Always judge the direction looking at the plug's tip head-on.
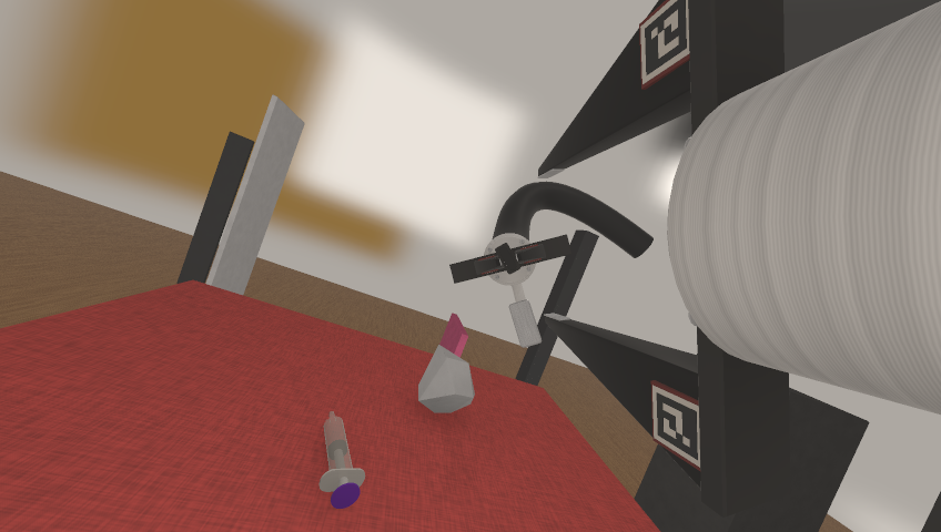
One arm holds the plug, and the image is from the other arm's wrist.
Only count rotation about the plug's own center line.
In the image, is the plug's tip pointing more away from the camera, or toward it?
toward

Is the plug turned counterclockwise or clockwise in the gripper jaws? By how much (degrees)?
15.0 degrees counterclockwise
